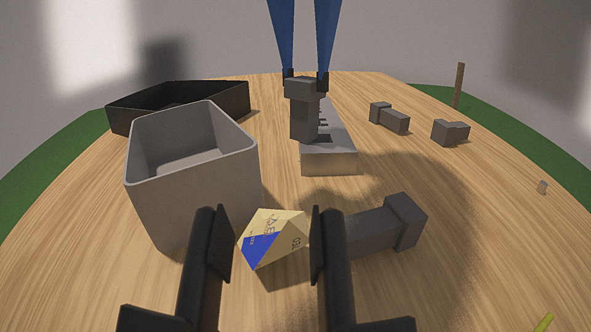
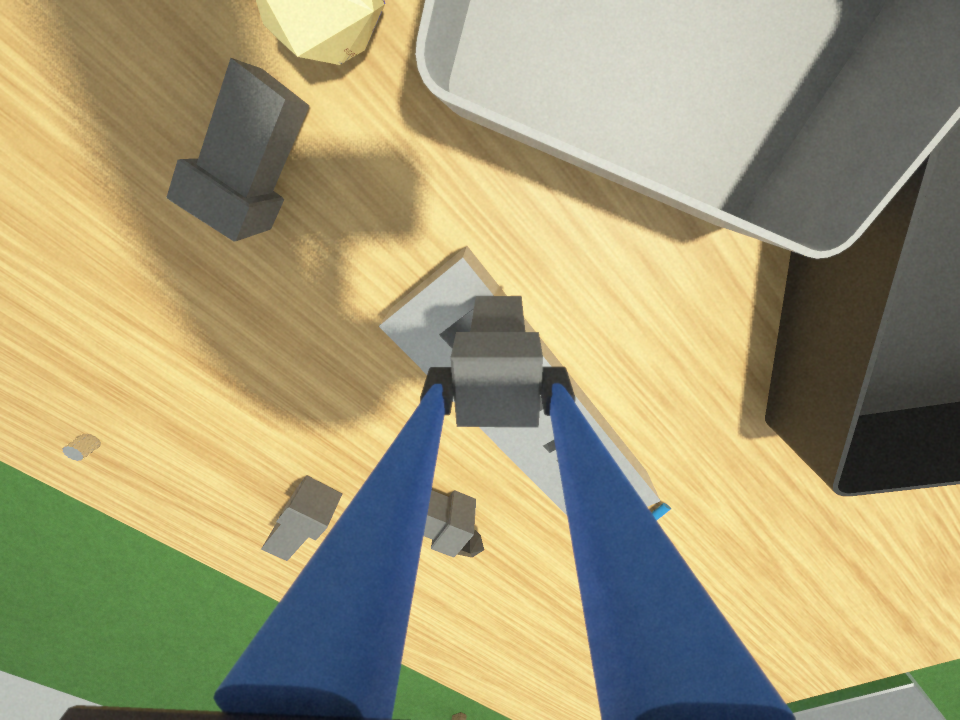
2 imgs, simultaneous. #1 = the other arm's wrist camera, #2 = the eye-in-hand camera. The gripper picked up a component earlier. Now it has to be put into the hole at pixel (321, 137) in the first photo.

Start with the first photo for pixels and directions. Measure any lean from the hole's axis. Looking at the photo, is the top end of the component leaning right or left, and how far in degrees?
Right, 2°

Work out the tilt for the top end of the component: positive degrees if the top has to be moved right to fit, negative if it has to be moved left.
-2°

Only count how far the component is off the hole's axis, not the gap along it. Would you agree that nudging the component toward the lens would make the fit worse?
Yes

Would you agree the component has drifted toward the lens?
Yes

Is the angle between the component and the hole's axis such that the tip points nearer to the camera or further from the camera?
nearer

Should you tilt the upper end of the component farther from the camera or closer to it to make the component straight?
closer

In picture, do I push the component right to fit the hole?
Yes

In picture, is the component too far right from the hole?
No
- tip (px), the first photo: (303, 137)
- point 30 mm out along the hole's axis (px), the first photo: (321, 112)
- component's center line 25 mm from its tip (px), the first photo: (304, 116)
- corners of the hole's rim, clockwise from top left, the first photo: (310, 133), (329, 133), (333, 142), (311, 142)
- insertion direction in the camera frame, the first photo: [0.03, 0.86, 0.51]
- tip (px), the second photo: (498, 316)
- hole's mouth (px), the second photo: (470, 338)
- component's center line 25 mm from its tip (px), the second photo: (498, 340)
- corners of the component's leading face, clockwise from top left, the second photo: (475, 296), (521, 295), (520, 336), (477, 336)
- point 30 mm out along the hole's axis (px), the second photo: (465, 366)
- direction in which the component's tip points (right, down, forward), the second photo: [0.05, -0.53, 0.85]
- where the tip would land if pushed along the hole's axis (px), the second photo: (498, 315)
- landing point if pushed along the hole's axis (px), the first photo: (303, 138)

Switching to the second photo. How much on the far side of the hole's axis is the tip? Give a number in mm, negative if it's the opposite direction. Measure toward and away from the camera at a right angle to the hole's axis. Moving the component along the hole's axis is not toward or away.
-13.9
